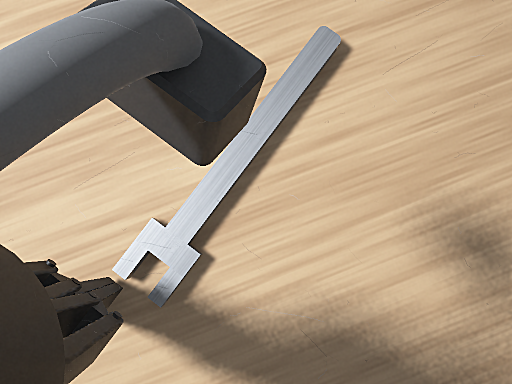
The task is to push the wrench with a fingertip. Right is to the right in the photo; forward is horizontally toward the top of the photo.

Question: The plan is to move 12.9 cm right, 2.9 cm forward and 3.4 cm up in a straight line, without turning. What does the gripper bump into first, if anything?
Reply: The wrench
